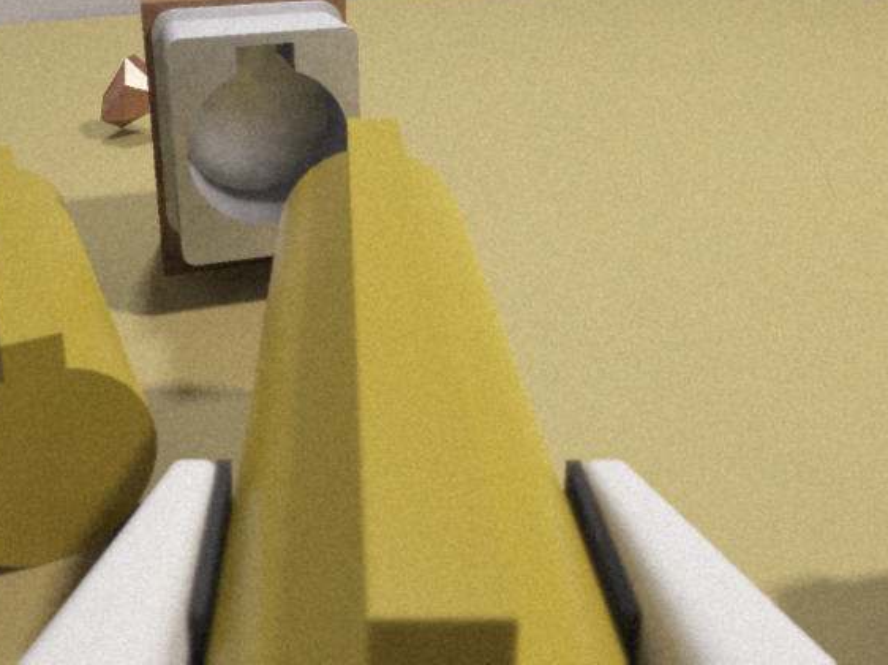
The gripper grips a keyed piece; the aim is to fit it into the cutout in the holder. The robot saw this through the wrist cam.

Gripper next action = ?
Swing the keyed piece's tail end 14° right, pivoting on its tip. Move the keyed piece 8.5 mm left and 1.9 mm up in the image. Then guide it straight in.

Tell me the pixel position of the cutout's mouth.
(270, 147)

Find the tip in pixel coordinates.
(371, 235)

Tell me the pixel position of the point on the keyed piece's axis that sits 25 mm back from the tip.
(378, 320)

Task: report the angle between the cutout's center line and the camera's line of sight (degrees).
20

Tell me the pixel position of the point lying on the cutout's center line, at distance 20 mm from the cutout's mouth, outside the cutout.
(289, 182)

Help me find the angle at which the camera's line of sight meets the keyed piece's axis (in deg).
24

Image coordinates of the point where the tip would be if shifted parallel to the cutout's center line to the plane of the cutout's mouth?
(313, 153)

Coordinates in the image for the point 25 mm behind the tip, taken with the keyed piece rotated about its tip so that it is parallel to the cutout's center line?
(427, 315)
